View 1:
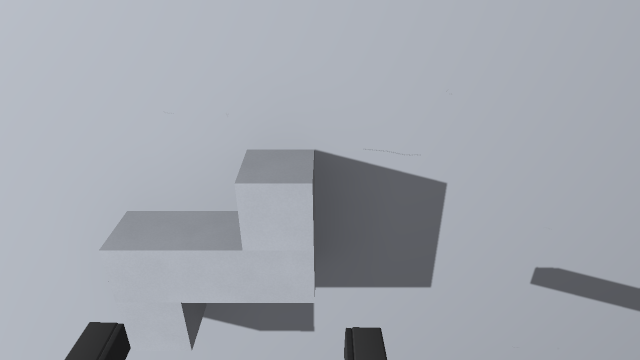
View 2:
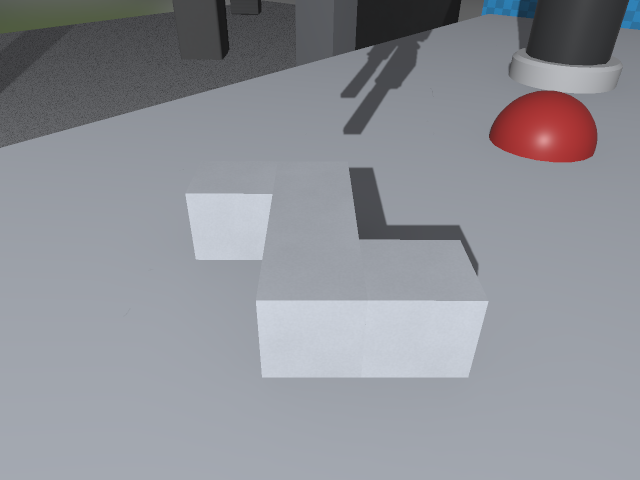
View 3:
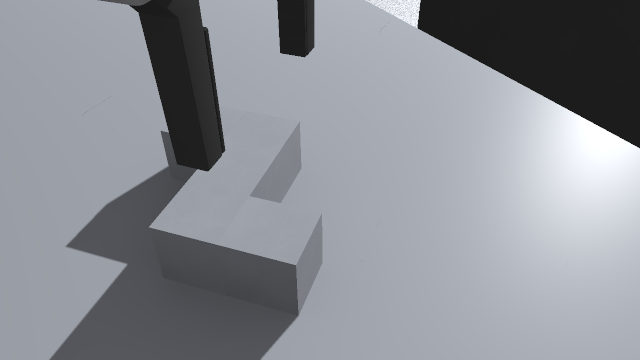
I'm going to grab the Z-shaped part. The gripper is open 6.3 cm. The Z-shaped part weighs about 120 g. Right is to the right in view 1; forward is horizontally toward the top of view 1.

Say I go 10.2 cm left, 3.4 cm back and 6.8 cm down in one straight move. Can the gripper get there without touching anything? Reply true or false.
false
